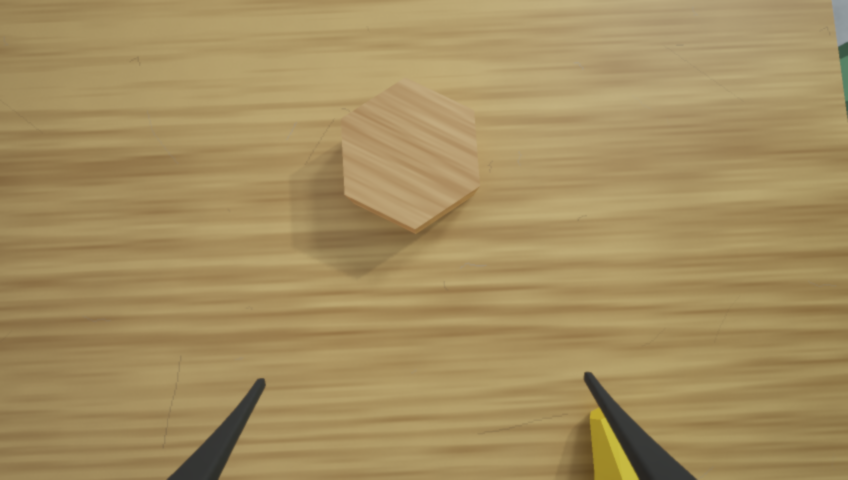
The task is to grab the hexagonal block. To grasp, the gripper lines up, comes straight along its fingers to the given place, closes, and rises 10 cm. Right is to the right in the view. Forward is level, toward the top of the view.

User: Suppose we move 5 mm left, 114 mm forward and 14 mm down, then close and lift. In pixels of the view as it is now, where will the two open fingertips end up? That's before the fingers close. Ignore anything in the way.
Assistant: (274, 73) and (547, 69)

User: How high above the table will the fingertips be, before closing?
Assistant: 41 mm

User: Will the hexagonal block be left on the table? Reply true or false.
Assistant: true
